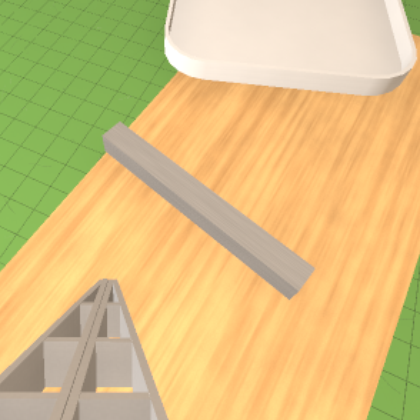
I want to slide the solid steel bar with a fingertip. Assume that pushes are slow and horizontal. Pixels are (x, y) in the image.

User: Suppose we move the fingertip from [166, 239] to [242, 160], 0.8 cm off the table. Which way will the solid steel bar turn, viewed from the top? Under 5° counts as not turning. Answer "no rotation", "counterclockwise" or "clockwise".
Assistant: counterclockwise
